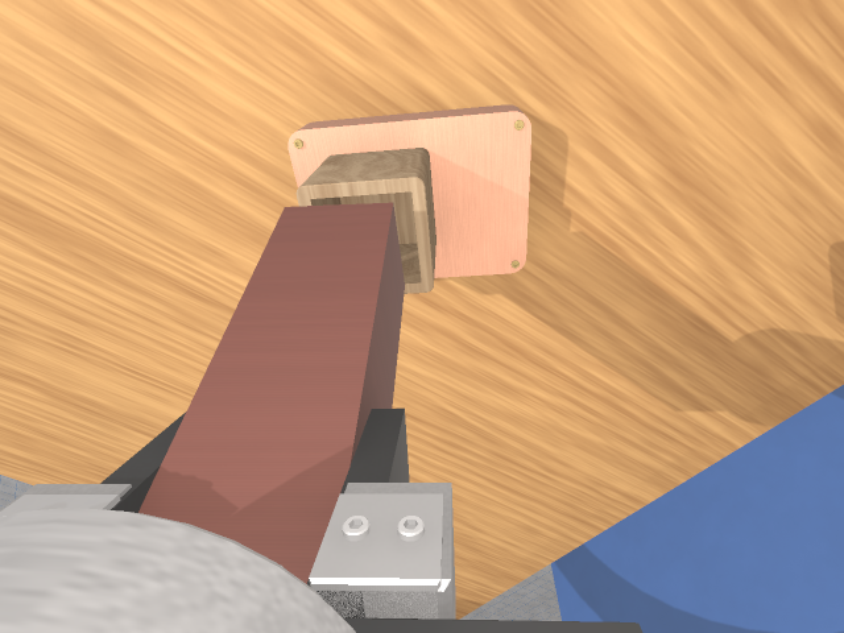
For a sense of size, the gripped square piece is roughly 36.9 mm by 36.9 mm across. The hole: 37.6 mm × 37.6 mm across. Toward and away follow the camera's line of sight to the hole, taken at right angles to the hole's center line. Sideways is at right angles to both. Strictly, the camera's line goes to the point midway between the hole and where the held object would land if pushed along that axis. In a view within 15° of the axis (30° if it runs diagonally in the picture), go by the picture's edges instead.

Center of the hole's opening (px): (368, 243)
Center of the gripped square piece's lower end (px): (349, 249)
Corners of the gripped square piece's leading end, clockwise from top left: (284, 206), (393, 202), (405, 285), (313, 288)
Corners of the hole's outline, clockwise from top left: (310, 199), (411, 191), (421, 282), (331, 288)
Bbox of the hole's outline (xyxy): [310, 191, 421, 288]
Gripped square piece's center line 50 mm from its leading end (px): (321, 356)
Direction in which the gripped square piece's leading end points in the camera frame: [0.03, -0.72, 0.69]
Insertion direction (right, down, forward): [0.04, -0.56, 0.83]
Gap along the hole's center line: 10.7 mm
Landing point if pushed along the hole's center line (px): (354, 237)
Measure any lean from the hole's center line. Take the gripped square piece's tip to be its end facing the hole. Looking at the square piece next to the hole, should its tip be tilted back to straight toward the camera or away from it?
Its tip should be tilted back away from the camera.
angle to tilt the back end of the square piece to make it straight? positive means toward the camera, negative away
+11.4°
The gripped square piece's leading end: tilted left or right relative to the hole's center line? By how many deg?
Left, 5.6 degrees
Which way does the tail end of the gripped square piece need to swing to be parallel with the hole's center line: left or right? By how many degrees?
Left, 5.6 degrees
